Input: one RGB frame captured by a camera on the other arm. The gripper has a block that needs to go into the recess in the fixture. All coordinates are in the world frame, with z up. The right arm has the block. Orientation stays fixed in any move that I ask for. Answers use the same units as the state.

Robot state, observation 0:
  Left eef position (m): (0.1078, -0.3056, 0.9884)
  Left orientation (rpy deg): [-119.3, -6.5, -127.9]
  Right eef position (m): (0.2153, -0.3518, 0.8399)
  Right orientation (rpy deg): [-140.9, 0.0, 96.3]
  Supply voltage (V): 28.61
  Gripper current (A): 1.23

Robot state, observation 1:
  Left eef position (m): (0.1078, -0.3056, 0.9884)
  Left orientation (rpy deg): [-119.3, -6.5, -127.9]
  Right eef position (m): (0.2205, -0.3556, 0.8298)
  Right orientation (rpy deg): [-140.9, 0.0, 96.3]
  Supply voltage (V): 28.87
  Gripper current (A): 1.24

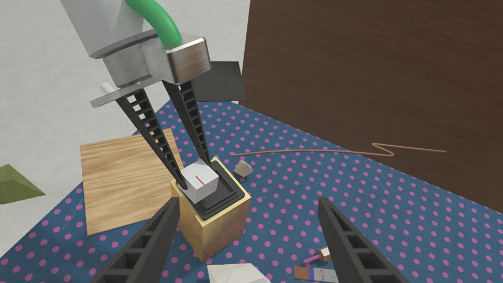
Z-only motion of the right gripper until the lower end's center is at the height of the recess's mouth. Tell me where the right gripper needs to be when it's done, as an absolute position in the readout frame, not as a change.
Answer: (0.2205, -0.3556, 0.8169)

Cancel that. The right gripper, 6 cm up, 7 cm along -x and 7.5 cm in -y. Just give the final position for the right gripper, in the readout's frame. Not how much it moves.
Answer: (0.1505, -0.4306, 0.8898)

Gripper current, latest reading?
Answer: 1.24 A

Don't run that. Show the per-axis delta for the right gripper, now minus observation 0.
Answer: (0.0052, -0.0038, -0.0101)
